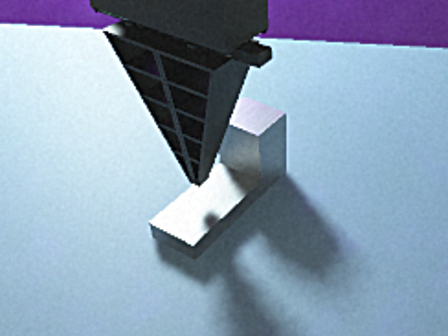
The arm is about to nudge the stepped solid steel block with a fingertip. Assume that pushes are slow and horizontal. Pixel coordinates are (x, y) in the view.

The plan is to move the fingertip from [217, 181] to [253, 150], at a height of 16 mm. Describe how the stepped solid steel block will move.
It slides along with almost no turn.
